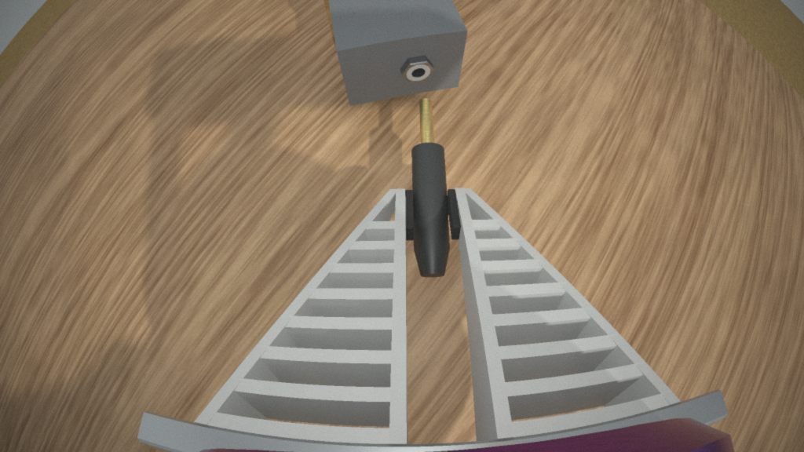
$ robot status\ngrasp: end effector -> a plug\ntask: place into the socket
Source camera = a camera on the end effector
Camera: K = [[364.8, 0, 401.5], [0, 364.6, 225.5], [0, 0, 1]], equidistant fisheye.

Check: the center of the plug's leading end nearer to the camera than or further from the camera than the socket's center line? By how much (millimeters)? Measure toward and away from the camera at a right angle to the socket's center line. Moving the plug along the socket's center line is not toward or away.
Further, 2.3 mm
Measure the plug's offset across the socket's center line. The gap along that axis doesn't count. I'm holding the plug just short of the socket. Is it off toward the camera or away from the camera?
It's off away from the camera.
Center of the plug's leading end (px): (425, 100)
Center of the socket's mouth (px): (418, 72)
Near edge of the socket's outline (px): (417, 68)
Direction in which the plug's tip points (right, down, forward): [-0.01, -0.96, 0.29]
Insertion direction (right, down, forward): [-0.21, -0.93, 0.29]
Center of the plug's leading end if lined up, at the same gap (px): (425, 95)
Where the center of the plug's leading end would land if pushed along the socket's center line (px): (418, 77)
